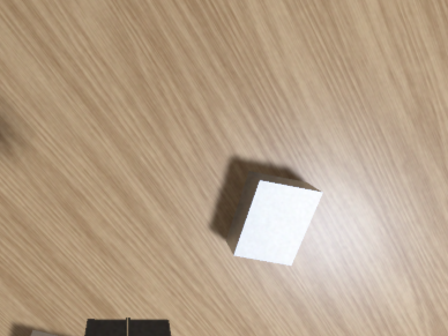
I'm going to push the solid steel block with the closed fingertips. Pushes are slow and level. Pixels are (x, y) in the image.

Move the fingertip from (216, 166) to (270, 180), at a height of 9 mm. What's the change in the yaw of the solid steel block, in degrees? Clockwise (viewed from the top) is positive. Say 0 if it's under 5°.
39

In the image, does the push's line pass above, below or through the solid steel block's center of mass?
Above it

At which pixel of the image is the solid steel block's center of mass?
(270, 218)

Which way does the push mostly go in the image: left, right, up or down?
right
